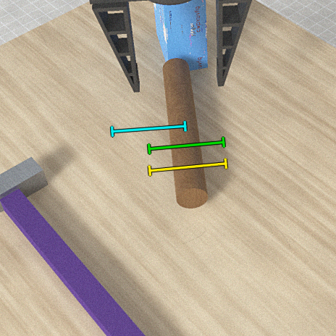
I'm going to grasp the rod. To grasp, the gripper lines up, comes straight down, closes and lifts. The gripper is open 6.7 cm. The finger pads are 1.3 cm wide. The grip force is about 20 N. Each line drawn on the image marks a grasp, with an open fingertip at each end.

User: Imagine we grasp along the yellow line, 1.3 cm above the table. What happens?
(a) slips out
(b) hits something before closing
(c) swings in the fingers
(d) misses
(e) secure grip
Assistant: e
